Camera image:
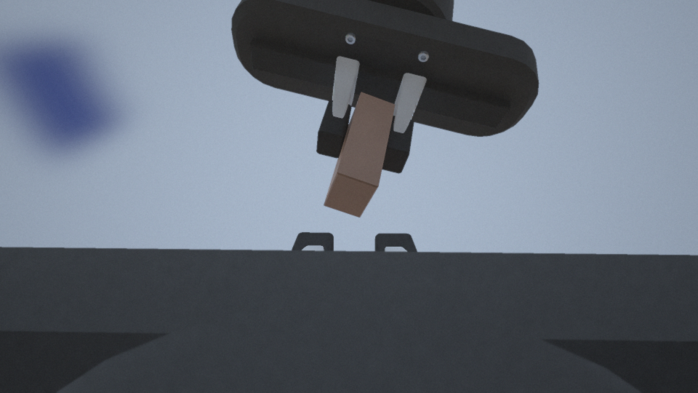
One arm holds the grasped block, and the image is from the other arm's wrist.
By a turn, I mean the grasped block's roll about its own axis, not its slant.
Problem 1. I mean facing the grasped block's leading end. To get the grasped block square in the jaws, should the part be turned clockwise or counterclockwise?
Counterclockwise
